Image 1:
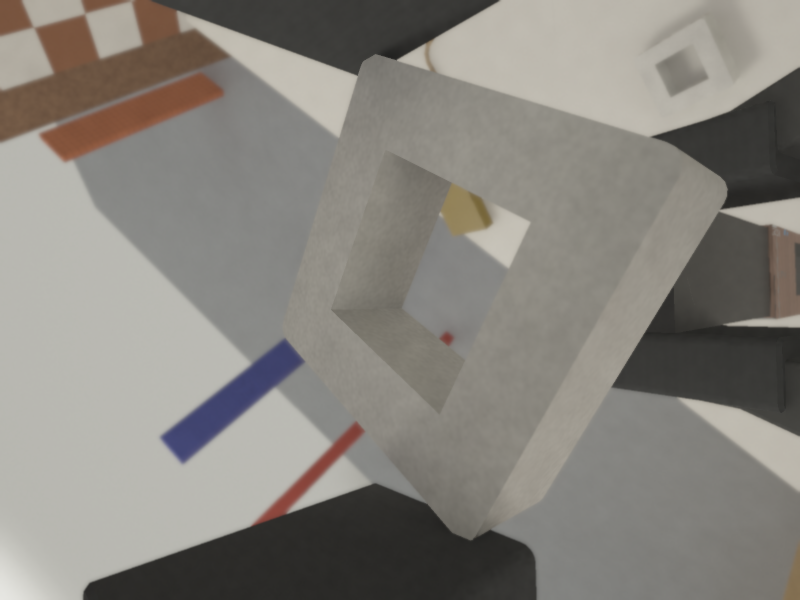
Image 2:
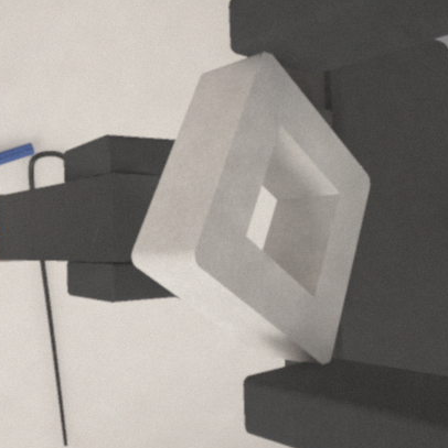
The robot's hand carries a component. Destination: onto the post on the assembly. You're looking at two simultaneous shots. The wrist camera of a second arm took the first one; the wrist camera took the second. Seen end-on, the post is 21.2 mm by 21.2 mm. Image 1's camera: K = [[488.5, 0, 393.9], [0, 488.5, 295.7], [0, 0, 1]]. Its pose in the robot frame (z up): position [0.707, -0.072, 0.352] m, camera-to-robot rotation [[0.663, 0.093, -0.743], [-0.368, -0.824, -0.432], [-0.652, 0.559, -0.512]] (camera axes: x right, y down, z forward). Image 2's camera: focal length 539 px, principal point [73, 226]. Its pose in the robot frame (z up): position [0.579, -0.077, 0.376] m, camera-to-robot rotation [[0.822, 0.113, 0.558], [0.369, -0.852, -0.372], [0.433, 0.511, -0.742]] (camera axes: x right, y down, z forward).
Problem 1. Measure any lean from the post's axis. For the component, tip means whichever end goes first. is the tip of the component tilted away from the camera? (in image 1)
yes

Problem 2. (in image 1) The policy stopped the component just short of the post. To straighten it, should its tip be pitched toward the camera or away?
Its tip should be pitched toward the camera.
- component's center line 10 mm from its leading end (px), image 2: [278, 214]
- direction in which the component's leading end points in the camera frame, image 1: [0.72, 0.00, 0.69]
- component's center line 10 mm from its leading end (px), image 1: [433, 275]
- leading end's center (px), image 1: [482, 277]
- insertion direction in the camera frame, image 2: [-0.56, 0.04, 0.82]
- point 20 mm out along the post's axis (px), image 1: [539, 265]

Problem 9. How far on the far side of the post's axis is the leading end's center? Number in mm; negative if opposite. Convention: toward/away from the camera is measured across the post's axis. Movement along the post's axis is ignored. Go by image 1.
3
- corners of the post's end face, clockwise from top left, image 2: [112, 172], [176, 177], [179, 258], [115, 262]
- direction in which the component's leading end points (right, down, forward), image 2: [-0.60, 0.06, 0.80]

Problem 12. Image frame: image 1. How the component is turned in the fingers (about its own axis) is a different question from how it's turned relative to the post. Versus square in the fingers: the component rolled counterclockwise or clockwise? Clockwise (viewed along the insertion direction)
clockwise
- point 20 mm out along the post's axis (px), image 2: [209, 212]
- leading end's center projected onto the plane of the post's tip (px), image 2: [137, 224]

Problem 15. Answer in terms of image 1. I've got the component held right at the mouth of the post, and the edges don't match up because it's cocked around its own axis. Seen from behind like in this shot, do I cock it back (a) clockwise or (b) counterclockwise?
b
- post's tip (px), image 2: [147, 217]
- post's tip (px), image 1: [604, 268]
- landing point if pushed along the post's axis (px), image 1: [586, 279]
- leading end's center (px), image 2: [233, 218]

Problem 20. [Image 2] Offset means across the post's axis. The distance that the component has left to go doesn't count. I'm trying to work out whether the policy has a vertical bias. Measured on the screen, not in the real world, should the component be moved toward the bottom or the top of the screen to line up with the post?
Top

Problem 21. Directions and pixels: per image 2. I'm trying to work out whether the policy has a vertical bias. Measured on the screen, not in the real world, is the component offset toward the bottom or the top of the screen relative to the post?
Bottom

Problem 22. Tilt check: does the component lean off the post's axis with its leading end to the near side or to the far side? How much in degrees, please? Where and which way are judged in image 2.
near side, 2°

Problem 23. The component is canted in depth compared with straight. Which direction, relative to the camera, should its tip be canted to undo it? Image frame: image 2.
Away from the camera
